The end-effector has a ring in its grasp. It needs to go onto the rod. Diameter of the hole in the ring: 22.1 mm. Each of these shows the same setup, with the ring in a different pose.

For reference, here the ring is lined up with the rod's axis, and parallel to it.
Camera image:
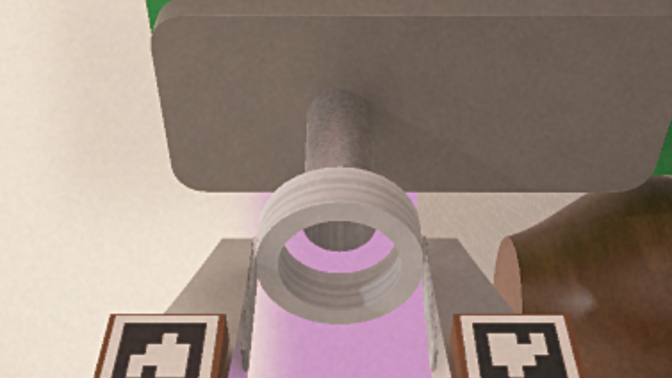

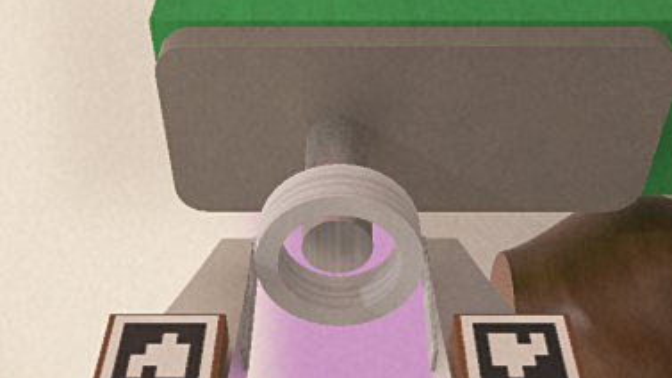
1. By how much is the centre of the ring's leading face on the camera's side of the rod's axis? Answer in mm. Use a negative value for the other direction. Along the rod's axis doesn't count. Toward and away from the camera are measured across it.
7
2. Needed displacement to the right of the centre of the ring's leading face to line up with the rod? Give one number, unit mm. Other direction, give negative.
0

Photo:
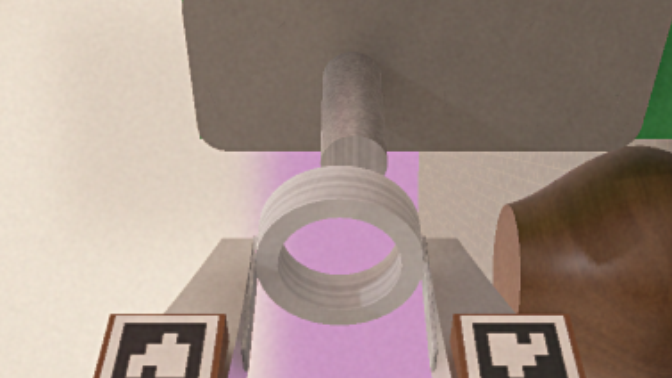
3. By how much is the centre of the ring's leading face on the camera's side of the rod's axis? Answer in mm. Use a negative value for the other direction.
1
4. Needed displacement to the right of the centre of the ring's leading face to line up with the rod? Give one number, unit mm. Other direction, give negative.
3

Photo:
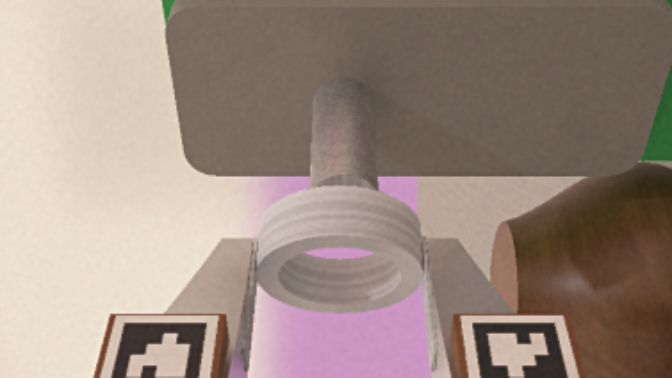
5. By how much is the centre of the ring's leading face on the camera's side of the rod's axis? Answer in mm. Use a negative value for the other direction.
4
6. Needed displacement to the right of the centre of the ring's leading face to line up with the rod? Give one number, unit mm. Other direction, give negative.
1

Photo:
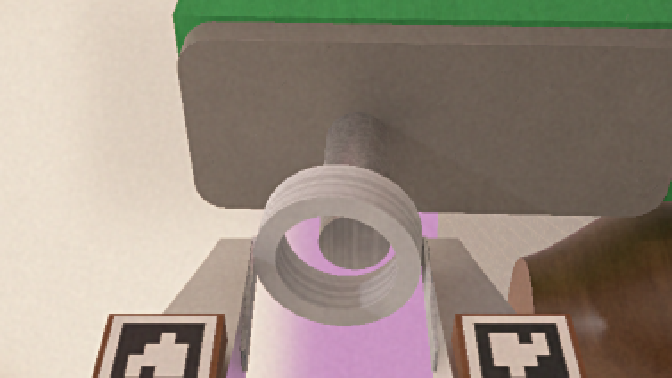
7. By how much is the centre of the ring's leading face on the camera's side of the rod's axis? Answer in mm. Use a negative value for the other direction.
6
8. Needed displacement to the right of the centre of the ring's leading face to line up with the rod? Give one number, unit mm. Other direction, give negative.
2

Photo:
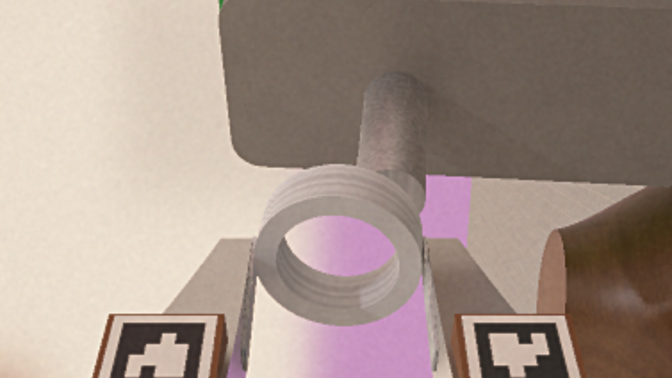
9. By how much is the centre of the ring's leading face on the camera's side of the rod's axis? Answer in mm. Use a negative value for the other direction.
-1
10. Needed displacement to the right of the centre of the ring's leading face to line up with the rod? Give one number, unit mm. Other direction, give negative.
8

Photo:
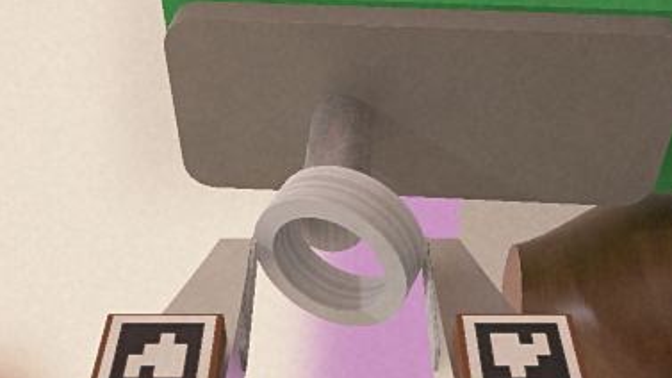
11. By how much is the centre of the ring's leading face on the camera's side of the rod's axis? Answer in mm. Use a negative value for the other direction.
5
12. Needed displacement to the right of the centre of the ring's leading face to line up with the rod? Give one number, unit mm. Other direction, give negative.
-4

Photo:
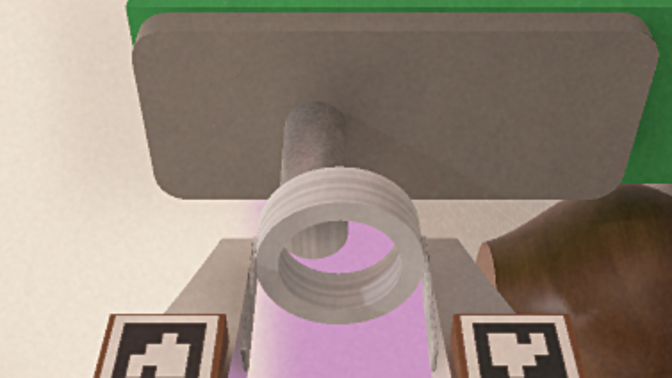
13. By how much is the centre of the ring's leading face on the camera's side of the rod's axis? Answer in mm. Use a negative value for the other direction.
5
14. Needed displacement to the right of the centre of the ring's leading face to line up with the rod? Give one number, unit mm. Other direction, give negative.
-5
